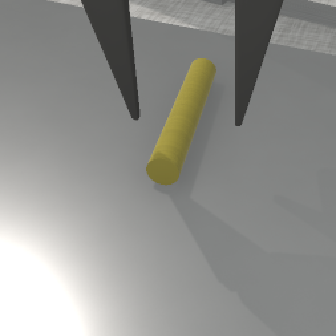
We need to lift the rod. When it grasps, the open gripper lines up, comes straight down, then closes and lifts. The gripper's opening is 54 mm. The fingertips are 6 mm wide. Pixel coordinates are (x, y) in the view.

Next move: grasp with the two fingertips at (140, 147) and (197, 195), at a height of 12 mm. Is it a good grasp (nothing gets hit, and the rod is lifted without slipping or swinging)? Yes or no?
No
